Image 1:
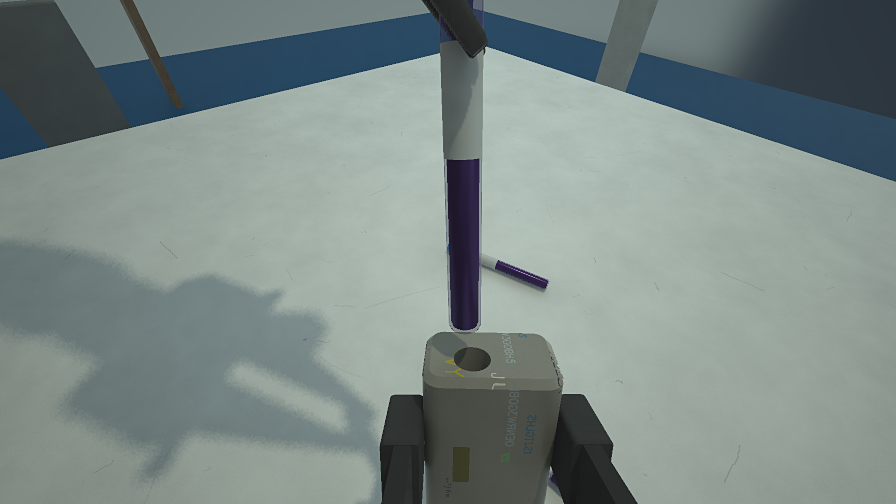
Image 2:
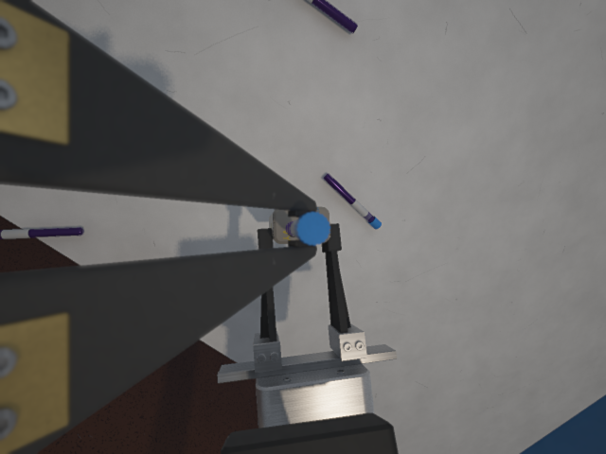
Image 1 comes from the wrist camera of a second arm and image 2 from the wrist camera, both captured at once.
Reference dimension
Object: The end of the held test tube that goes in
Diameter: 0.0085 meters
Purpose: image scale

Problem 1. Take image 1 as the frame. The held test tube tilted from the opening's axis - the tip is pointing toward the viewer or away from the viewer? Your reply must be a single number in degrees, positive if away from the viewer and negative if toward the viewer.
0
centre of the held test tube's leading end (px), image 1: (464, 325)
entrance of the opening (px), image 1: (472, 358)
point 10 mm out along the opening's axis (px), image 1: (473, 327)
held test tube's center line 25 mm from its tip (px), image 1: (463, 237)
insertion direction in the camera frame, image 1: [0.00, 0.93, 0.38]
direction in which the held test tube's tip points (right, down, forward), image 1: [0.03, 0.93, 0.38]
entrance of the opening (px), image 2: (294, 229)
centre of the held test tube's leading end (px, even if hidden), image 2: (292, 228)
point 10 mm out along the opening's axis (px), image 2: (296, 229)
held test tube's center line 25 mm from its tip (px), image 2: (296, 228)
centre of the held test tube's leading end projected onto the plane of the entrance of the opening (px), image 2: (290, 228)
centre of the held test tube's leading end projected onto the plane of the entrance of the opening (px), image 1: (464, 357)
